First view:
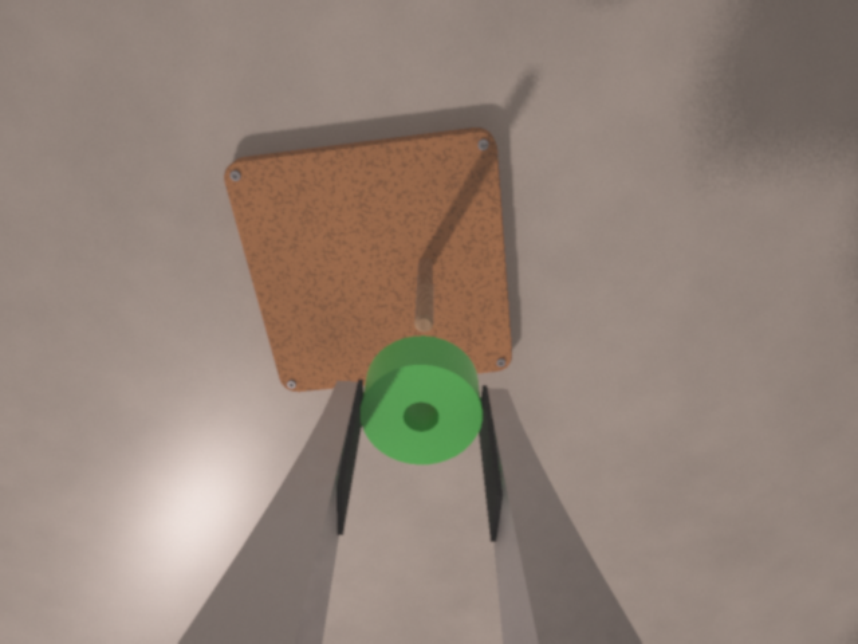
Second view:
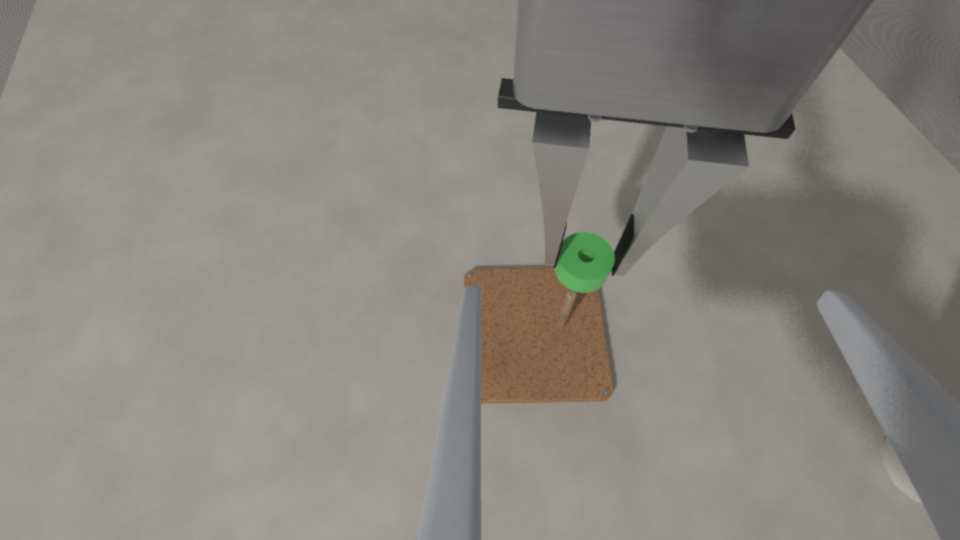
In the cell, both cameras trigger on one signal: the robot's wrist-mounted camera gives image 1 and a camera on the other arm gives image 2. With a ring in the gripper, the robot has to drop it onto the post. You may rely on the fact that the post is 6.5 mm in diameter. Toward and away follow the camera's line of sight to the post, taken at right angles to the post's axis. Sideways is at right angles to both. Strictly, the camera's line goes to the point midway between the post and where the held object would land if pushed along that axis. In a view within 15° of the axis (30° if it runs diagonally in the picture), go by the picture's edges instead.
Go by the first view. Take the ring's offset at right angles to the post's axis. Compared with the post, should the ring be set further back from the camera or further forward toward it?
Further forward
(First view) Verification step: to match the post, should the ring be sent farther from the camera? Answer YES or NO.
NO
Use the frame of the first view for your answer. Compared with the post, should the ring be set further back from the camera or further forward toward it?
Further forward
